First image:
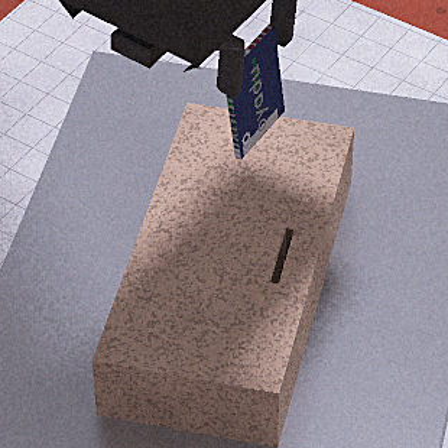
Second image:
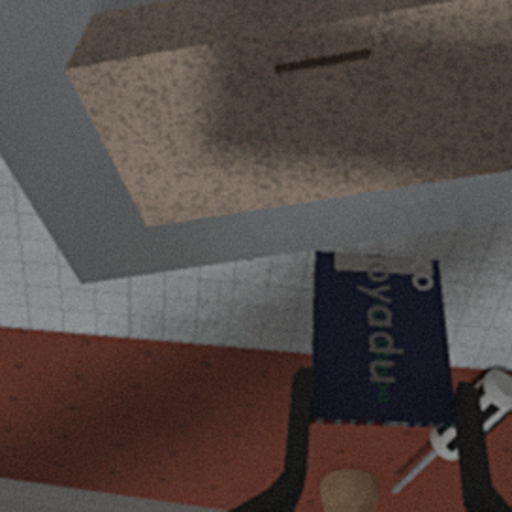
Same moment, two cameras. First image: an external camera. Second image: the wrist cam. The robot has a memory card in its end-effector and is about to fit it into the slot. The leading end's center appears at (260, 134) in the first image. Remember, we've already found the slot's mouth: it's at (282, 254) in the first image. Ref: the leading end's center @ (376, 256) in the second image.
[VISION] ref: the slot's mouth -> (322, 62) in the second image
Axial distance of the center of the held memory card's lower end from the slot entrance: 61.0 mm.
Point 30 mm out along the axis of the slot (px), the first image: (284, 186)
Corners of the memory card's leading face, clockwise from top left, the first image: (279, 109), (285, 111), (241, 160), (235, 158)
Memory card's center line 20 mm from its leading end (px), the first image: (253, 81)
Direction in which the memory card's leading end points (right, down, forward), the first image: [0.12, 0.68, 0.72]
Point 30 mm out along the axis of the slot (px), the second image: (318, 140)
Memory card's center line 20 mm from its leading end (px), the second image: (380, 354)
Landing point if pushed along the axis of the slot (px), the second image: (371, 70)
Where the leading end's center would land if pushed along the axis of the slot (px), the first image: (258, 277)
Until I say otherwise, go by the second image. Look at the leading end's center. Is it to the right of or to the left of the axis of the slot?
Right
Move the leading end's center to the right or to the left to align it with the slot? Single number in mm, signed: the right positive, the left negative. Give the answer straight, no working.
-12
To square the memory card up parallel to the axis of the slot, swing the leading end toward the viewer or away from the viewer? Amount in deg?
6° away
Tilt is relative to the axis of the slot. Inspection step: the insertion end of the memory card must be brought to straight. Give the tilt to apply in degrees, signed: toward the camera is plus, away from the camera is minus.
-6°
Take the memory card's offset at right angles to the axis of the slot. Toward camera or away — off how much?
2 mm away from the camera.
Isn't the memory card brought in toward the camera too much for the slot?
No
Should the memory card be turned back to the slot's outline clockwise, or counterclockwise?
counterclockwise
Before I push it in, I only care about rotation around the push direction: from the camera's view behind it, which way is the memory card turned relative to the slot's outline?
Clockwise
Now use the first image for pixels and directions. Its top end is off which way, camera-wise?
Away from the camera.
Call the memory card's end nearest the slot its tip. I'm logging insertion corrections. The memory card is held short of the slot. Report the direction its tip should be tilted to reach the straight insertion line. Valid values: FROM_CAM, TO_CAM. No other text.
FROM_CAM
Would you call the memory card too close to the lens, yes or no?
Yes
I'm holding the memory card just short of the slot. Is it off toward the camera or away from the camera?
It's off toward the camera.
